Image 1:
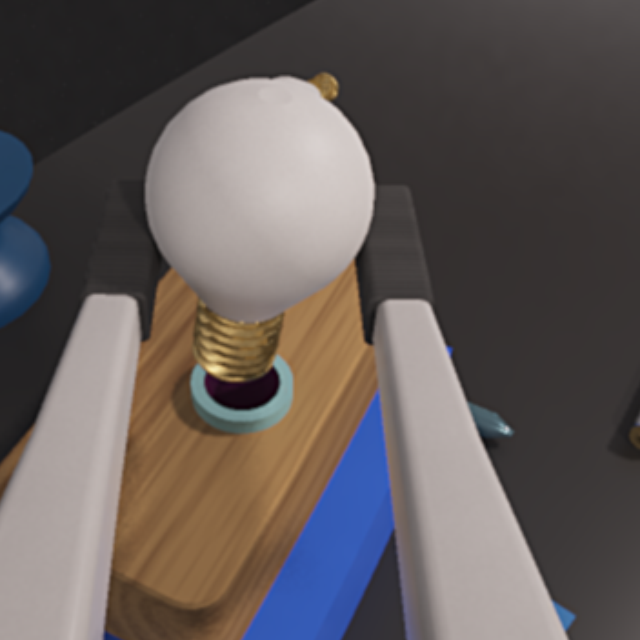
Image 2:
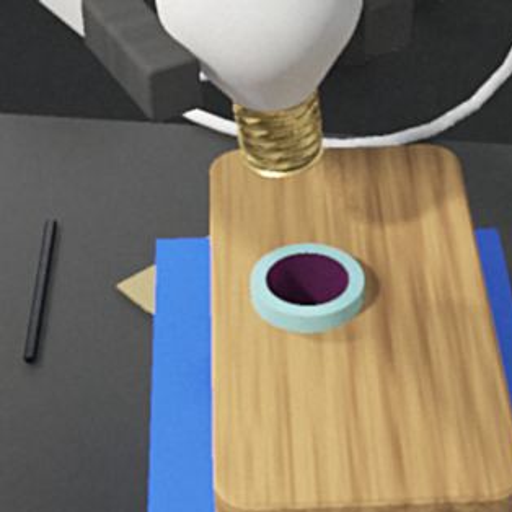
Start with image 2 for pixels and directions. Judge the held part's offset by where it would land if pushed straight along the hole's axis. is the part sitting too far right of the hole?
no
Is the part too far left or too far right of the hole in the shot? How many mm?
Left, 4.8 mm
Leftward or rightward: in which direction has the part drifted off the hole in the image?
Leftward
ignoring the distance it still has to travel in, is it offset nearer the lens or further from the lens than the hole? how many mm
further from the lens, 11.4 mm
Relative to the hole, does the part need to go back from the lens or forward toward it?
Forward toward the lens, 11.4 mm.
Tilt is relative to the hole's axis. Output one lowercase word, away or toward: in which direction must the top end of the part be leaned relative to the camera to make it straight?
away
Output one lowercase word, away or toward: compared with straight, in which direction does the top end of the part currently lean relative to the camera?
toward
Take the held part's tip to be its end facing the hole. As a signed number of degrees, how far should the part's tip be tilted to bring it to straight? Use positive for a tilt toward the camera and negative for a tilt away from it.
+3°
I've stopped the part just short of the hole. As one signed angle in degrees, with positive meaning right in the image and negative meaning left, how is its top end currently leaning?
-6°
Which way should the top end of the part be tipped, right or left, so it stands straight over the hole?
It should be tipped right.
